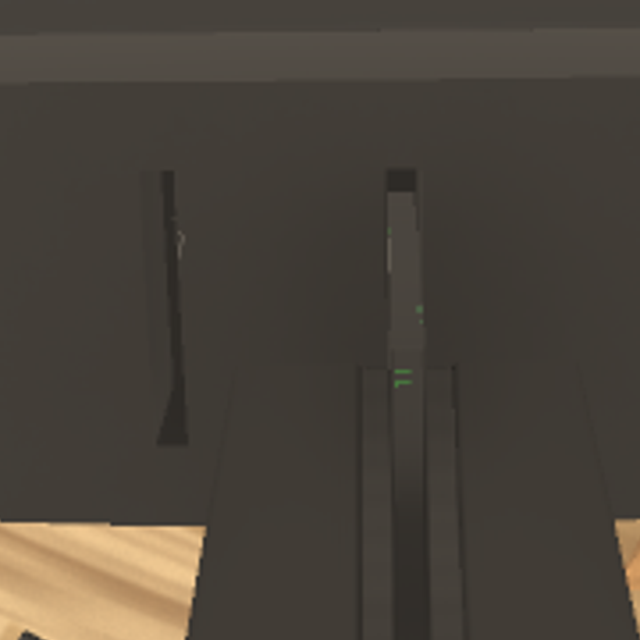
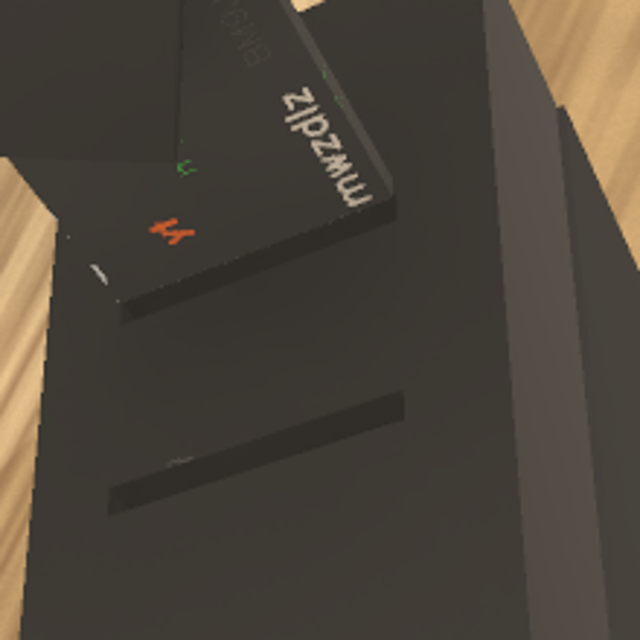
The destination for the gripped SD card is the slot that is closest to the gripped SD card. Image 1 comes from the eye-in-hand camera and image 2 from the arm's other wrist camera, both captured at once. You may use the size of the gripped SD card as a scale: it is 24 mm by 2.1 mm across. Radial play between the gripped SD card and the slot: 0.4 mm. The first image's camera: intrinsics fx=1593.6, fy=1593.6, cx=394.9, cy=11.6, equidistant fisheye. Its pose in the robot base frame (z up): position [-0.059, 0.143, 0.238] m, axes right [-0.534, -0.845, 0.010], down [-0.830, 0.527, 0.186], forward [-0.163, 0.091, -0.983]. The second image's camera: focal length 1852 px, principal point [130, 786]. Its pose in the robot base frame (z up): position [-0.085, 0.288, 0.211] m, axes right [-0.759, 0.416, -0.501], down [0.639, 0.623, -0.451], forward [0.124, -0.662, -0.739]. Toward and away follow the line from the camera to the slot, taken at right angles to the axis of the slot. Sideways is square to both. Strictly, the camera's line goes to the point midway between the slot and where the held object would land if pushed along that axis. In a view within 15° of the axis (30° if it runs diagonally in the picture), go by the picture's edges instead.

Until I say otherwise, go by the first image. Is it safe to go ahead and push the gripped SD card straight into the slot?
No. Move the gripped SD card 0.9 mm closer to the camera. Then slide it straight in.
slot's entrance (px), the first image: [404, 311]
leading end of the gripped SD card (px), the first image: [402, 331]
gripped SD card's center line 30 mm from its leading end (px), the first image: [408, 505]
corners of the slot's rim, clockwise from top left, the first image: [385, 168], [420, 168], [421, 445], [388, 445]
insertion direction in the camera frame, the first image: [-0.01, -0.19, 0.98]
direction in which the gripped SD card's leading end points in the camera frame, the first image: [-0.01, -0.19, 0.98]
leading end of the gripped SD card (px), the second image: [252, 244]
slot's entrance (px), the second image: [253, 262]
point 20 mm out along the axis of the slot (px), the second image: [128, 79]
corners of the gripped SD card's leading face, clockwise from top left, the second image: [122, 285], [393, 179], [393, 199], [121, 304]
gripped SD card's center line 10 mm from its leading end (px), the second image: [192, 155]
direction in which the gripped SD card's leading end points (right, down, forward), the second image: [0.50, 0.45, 0.74]
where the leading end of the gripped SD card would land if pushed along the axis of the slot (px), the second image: [263, 260]
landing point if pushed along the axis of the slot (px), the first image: [401, 322]
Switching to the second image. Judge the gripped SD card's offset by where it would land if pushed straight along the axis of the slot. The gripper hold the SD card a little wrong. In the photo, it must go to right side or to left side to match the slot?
Left side
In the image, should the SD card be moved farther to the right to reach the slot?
No
